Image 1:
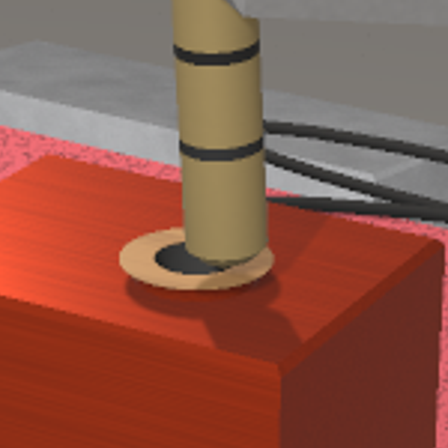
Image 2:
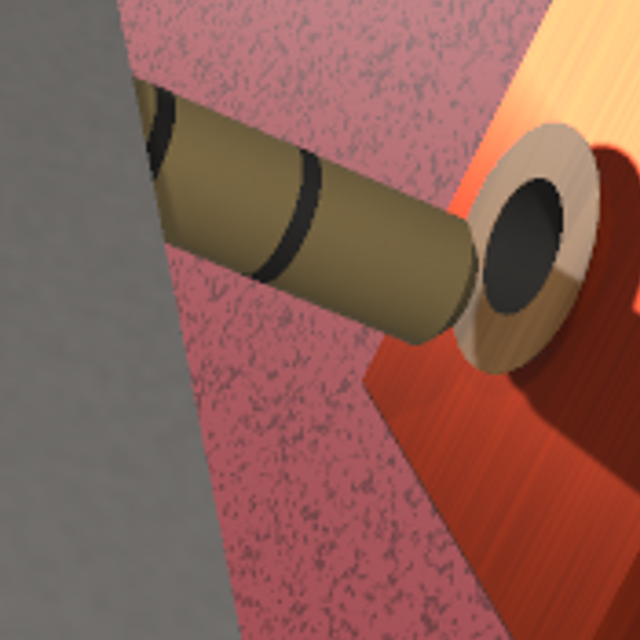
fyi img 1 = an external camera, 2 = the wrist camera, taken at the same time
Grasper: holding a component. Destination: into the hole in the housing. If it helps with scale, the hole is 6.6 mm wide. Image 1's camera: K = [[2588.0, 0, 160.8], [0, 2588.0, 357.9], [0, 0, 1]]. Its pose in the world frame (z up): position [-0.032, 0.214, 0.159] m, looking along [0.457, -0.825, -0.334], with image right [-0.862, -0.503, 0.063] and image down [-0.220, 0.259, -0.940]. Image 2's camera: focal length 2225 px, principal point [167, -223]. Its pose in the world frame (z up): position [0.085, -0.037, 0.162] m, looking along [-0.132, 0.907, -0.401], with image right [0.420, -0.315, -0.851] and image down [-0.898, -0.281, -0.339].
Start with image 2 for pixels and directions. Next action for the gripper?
Tilt the component's rear end 2.8° toward the bottom of the picture, pivoting on its tip. Shift the component 3 mm toward the top of the picture and 2 mm toward the viewer. Then push it straight in.
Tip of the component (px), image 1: [227, 254]
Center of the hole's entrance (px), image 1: [196, 258]
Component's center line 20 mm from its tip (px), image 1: [214, 5]
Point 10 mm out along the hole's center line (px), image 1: [197, 137]
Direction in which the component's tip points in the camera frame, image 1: [0.06, 0.89, 0.45]
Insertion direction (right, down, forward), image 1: [0.00, 0.90, 0.44]
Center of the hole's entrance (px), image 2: [522, 246]
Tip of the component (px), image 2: [452, 287]
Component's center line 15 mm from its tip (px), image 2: [171, 168]
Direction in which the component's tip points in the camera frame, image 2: [0.88, 0.42, 0.24]
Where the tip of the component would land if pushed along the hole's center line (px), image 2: [480, 297]
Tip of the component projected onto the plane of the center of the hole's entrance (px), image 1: [226, 273]

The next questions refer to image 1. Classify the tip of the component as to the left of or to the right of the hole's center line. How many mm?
Right, 2 mm

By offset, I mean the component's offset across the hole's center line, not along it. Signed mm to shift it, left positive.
2 mm
